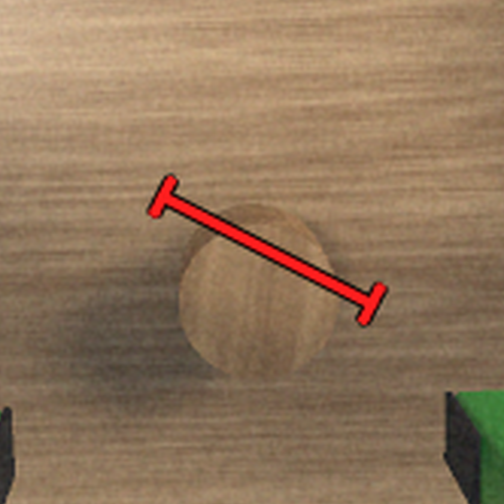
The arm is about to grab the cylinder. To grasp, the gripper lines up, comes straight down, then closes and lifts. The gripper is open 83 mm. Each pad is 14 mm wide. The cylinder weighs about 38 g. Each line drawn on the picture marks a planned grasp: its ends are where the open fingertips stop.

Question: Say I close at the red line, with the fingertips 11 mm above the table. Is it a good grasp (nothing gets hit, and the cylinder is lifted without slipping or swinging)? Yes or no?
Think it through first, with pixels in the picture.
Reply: Open fingertips: (162, 196) and (371, 304)
Way in: clear.
The fingers overlap it by 18 mm from their tips.
Width at the pads: 51 mm
Once gripped, the pads press on it about 10° from head-on.
Weight: about 38 g
Center of mass: (255, 288), 13 mm horizontally from the middle of where it's gripped
The pads can hold that.
Answer: Yes
